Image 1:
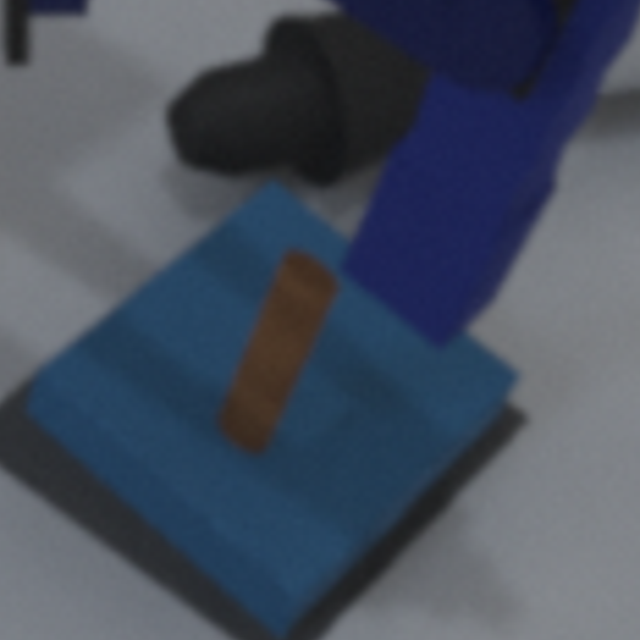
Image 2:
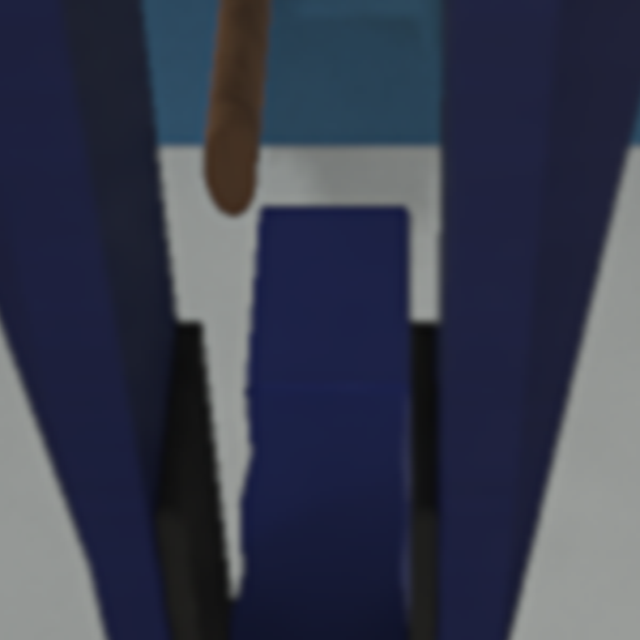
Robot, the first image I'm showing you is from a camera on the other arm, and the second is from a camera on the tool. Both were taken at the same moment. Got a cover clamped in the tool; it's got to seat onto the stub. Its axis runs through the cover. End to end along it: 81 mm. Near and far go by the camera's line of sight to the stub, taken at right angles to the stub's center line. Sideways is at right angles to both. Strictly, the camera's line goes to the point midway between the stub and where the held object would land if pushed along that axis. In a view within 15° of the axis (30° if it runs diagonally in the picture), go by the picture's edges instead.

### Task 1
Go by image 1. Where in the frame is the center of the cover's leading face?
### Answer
(416, 285)
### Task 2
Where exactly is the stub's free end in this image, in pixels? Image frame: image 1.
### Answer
(311, 271)
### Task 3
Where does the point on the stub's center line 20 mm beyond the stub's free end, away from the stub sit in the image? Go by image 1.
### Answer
(368, 137)
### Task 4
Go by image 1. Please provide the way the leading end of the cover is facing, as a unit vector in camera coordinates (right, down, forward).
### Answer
[-0.16, 0.66, 0.73]
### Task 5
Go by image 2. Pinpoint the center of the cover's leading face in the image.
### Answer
(337, 286)
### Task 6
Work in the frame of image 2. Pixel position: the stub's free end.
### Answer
(230, 173)
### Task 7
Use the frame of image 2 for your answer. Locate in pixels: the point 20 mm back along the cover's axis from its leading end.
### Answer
(329, 492)
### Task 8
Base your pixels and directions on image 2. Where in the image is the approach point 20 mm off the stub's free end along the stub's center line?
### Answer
(210, 379)
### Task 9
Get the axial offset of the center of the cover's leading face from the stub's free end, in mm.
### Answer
0 mm
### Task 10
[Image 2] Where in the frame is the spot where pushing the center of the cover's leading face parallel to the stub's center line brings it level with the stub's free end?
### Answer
(337, 281)
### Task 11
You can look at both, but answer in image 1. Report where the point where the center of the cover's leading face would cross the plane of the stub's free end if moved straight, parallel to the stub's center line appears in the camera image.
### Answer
(415, 287)
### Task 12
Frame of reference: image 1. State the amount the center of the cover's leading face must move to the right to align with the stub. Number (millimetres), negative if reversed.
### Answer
-10
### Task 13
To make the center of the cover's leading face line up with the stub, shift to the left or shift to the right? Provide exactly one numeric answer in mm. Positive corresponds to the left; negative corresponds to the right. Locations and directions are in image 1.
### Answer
10
